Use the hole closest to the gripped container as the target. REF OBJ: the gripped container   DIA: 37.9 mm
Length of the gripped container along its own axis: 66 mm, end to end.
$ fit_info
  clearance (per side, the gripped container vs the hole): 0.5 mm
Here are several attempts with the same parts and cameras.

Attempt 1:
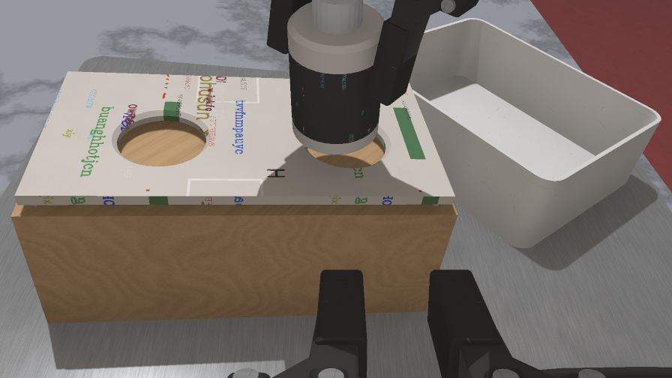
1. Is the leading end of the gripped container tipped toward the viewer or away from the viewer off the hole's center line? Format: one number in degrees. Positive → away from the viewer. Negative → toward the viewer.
7
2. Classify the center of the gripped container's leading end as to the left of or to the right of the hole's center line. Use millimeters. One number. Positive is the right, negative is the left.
-6
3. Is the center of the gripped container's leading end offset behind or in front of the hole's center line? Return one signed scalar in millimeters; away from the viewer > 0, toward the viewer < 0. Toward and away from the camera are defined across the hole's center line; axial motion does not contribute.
-12
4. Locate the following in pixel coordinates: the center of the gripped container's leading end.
[335, 128]
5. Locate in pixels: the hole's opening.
[345, 139]
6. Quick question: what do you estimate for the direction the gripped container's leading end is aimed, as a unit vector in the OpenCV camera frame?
[-0.01, 0.68, 0.73]

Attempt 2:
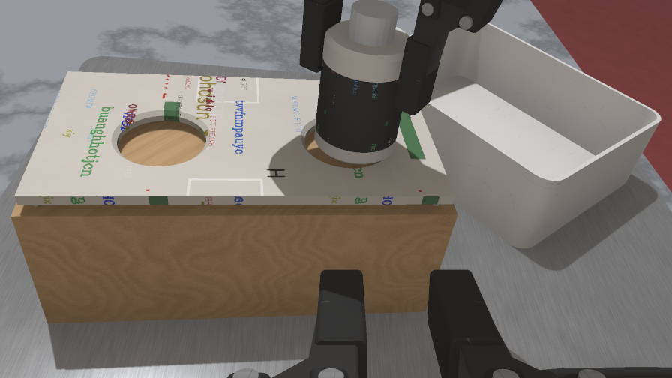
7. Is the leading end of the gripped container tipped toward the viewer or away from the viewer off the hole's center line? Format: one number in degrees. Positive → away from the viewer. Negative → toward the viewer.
-2
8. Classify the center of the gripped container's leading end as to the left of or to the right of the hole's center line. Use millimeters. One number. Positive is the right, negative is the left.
4
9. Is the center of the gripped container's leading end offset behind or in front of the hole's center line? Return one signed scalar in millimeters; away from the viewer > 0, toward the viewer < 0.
-2
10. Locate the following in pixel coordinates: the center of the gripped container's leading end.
[354, 142]
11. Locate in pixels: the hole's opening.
[345, 139]
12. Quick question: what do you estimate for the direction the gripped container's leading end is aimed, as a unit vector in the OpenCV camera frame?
[-0.11, 0.77, 0.63]
